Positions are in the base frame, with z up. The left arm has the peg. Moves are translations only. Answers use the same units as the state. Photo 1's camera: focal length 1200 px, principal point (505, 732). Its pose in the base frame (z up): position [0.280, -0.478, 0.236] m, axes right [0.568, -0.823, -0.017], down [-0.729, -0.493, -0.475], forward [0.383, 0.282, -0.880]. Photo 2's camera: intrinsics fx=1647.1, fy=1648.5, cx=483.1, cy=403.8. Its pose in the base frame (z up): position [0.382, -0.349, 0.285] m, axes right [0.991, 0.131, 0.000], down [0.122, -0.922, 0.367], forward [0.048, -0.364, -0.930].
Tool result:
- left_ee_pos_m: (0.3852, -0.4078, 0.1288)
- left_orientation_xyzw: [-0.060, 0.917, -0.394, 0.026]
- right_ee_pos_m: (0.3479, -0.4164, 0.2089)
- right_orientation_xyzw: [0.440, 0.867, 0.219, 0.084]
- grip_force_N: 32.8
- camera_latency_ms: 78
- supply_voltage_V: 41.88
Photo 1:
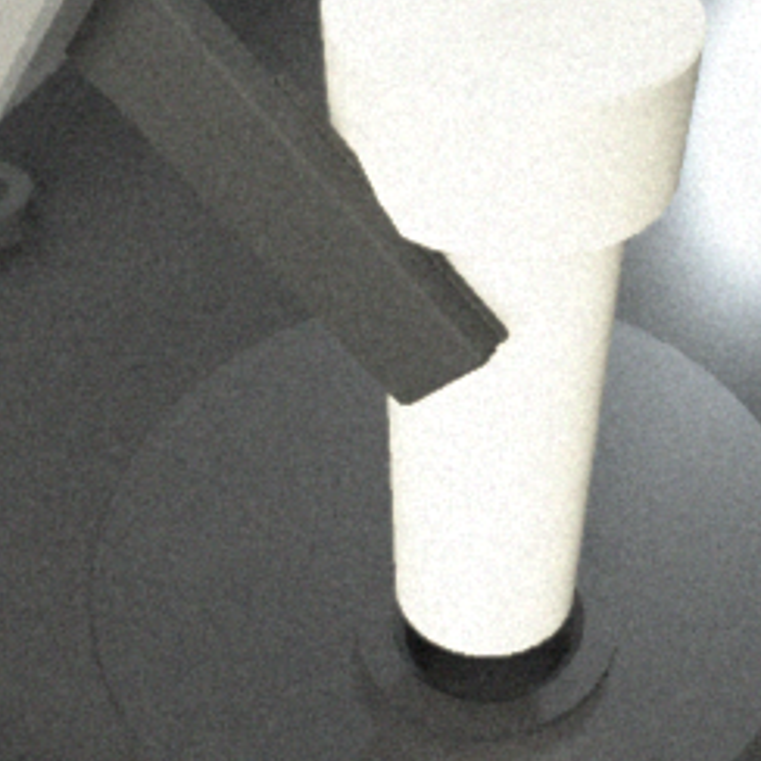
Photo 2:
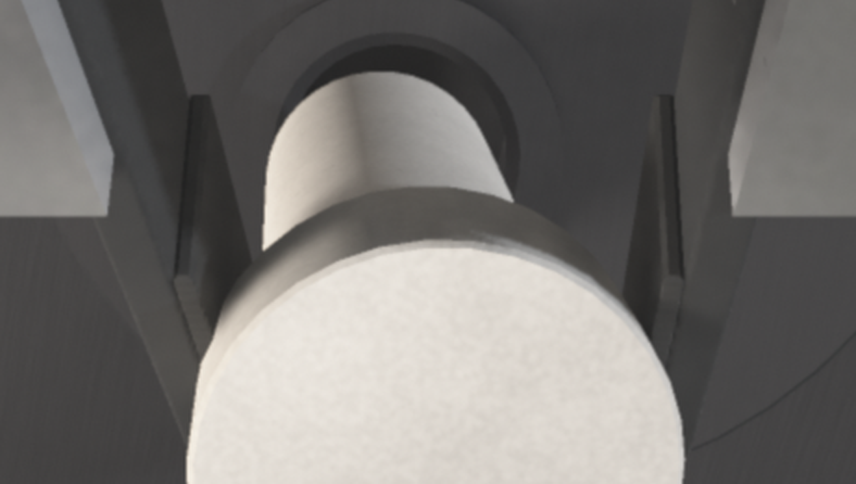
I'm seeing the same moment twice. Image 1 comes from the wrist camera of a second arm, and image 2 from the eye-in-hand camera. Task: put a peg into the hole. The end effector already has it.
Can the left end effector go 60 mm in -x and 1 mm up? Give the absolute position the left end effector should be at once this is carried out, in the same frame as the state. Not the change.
(0.3252, -0.4078, 0.1298)
